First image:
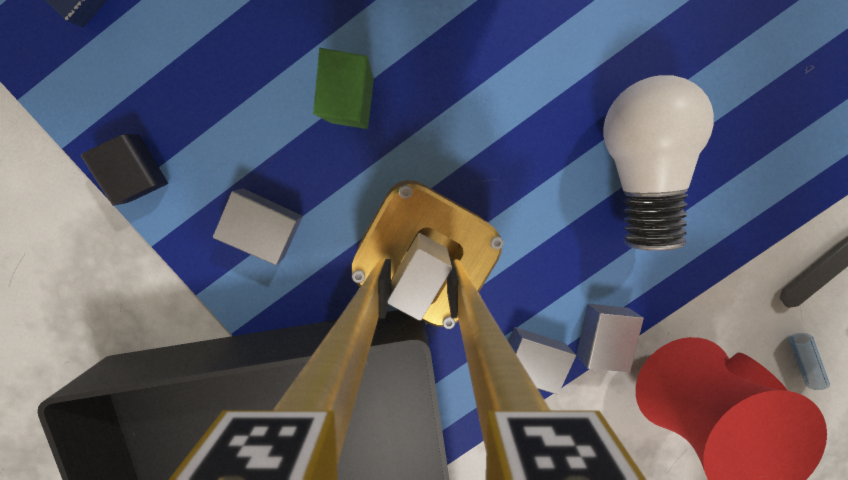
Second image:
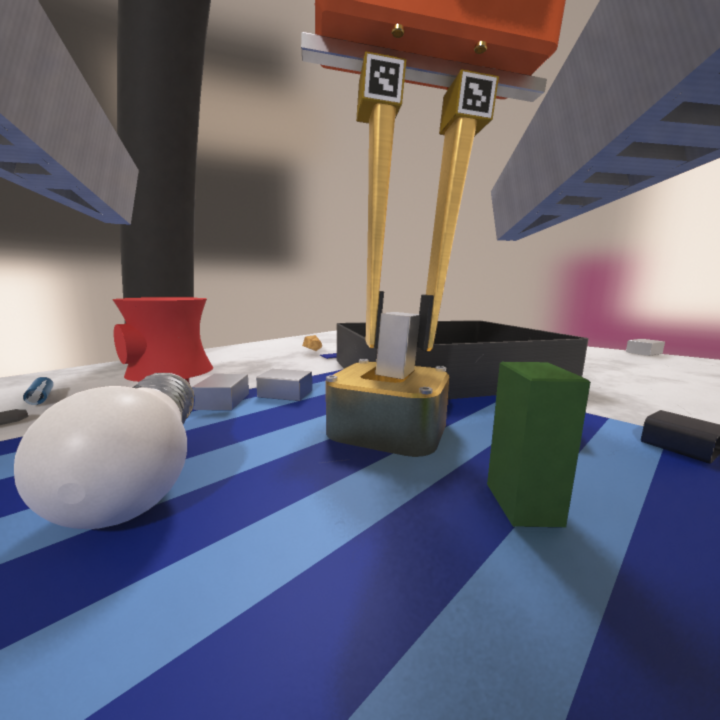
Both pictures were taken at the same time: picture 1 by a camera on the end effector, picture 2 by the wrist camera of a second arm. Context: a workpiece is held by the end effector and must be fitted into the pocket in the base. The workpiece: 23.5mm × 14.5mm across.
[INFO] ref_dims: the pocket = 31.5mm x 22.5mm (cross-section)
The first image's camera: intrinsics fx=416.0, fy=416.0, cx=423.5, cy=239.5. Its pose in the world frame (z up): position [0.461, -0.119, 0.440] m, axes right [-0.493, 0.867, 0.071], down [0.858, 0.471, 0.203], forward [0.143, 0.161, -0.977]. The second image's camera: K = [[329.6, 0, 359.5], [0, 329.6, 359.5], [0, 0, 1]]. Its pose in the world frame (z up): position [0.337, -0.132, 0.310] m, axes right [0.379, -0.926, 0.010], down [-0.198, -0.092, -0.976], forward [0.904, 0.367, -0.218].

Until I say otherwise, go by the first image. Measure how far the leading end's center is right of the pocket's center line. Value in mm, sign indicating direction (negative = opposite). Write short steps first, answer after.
Leading end at (420, 263), pocket at (427, 267)
Gap along the axis ≈ 0.9 mm
Pushed straight in, it lands at (419, 263)
Its miss has a component of 6.1 px left
Scale that way ≈ 2.31 px/mm
Offset = 6.1 / 2.31 = 2.6 mm
=> -2.6

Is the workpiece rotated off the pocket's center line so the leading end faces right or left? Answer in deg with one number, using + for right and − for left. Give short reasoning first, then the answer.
Leading end at (420, 263)
30 mm back along its center line: (419, 285)
If it were straight, that would be at (425, 285)
The difference has a component of 5.7 px left
At about 2.78 px/mm, that's 5.7 / 2.78 = 2.1 mm
Its back end leans asin(2.1 / 30) = 4° that way, so its leading end points right
=> 4

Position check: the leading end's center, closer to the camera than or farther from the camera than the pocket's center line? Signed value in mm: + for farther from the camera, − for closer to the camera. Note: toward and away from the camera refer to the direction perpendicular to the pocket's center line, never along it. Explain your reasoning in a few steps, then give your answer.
The first image: leading end at (420, 263), pocket at (427, 267)
The second image: leading end at (395, 372), pocket at (388, 373)
Let g be the gap along the axis, d the offset away from the first image's camera, and s the offset to the right in the first image
s ≈ -2.6 mm
In the first image it looks -2.3 mm out along the axis: 0.28 g + 0.96 d + 0.03 s = -2.3
In the second image it looks 0.6 mm out along the axis: 0.97 g + 0.23 d - 0.12 s = 0.6
Solving: g = 0.9 mm, d = -2.6 mm
=> -2.6

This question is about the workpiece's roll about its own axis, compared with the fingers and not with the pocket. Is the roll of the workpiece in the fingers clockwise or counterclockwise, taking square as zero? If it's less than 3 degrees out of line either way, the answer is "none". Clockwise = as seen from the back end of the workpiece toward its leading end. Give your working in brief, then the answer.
Across its leading end, its midline runs from (405, 255) to (434, 271)
Square in the fingers, that would run from (403, 263) to (436, 263)
So it's rolled about 30° clockwise
=> clockwise
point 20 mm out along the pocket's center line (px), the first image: (431, 280)
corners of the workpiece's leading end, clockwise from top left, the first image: (418, 232), (448, 248), (421, 294), (392, 278)
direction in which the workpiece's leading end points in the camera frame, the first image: [0.00, -0.21, 0.98]
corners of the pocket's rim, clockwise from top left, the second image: (357, 378), (378, 364), (416, 368), (401, 383)
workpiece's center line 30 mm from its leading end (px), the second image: (401, 314)
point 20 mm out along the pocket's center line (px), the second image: (389, 335)
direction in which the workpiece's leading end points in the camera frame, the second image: [-0.08, 0.98, 0.21]
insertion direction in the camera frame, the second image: [-0.01, 0.98, 0.22]
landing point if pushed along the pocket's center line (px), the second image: (395, 374)

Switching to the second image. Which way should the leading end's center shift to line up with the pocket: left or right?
left

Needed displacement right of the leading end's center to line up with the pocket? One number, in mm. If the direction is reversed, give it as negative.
-3.5
